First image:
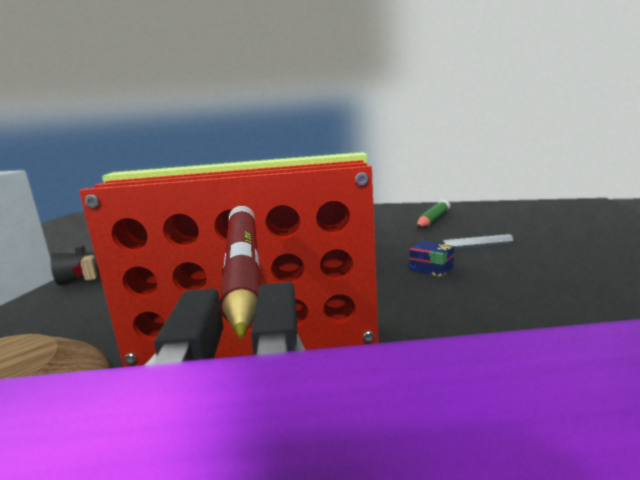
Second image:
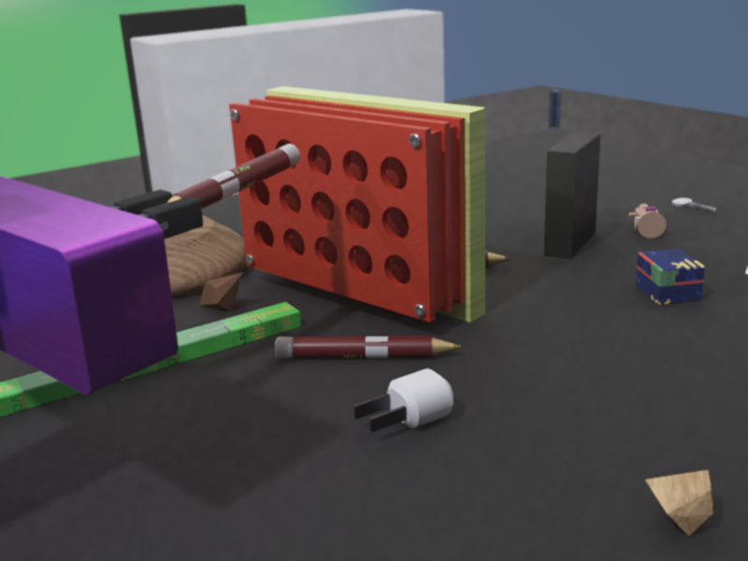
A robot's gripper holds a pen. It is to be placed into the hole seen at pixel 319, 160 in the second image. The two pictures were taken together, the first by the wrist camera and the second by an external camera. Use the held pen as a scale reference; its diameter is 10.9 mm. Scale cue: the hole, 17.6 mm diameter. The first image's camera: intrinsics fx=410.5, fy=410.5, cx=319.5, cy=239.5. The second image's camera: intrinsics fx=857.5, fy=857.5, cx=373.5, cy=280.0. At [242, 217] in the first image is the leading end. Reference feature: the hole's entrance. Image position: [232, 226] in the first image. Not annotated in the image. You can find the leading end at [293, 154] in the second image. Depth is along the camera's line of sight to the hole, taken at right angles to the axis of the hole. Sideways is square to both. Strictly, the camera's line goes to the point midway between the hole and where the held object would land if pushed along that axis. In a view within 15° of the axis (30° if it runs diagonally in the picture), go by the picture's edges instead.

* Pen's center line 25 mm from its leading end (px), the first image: [241, 236]
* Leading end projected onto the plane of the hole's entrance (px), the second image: [331, 143]
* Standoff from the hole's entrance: 2.75 cm
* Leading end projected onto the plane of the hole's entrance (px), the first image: [249, 204]

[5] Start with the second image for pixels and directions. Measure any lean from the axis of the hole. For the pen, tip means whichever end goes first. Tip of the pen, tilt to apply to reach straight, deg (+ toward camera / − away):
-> 5°

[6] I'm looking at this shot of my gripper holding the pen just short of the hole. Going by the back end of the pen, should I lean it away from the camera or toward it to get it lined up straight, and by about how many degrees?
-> Away from the camera, 5°
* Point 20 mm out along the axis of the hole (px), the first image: [225, 237]

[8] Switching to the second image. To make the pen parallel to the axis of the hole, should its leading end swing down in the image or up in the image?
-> Down

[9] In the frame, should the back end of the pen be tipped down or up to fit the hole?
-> up

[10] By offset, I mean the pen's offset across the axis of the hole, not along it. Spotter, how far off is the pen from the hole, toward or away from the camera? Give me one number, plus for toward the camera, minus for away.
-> +12.8 mm

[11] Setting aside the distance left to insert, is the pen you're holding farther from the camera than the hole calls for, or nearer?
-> Nearer
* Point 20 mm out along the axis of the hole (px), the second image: [292, 169]
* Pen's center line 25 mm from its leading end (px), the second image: [259, 169]
